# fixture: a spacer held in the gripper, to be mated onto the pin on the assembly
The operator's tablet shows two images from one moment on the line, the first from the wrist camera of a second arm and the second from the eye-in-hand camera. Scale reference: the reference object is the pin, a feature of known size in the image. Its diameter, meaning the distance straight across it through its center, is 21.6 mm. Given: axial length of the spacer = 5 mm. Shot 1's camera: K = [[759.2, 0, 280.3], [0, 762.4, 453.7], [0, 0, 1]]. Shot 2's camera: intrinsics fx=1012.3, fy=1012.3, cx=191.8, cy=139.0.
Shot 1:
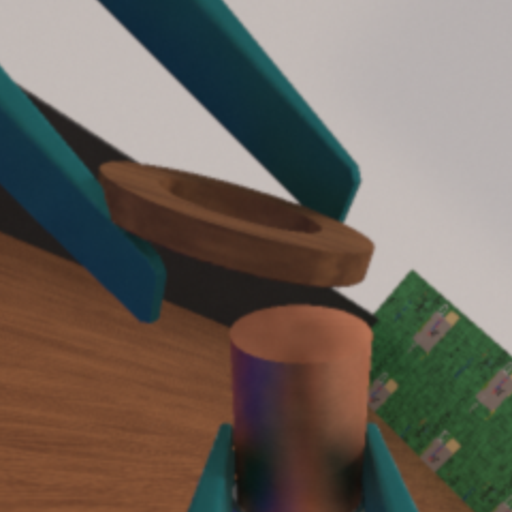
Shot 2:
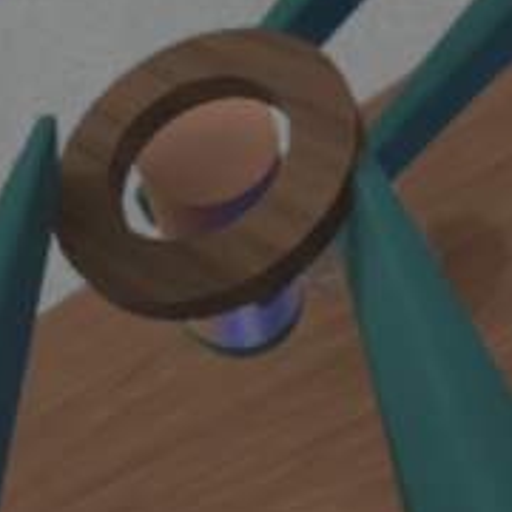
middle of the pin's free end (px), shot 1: [300, 332]
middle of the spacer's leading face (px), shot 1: [233, 237]
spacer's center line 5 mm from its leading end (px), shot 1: [241, 204]
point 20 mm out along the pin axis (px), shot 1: [302, 197]
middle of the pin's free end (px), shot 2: [204, 140]
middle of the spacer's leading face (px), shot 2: [210, 175]
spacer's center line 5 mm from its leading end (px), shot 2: [195, 153]
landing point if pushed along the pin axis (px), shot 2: [220, 218]
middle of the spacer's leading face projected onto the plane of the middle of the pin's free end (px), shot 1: [235, 311]
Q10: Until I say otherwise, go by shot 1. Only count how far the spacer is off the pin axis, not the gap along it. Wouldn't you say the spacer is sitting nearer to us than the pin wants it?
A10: No
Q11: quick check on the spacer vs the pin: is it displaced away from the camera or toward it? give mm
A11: away from the camera, 8.6 mm
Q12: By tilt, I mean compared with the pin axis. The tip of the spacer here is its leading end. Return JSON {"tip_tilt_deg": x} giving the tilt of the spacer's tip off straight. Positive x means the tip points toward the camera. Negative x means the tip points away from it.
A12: {"tip_tilt_deg": 6}
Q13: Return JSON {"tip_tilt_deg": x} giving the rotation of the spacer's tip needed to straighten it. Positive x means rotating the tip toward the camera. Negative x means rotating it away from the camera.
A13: {"tip_tilt_deg": -6}
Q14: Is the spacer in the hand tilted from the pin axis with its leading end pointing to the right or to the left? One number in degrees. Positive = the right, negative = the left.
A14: -16
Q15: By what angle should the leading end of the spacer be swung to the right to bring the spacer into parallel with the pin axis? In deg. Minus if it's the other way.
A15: +16
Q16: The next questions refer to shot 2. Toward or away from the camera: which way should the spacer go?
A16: Away from the camera
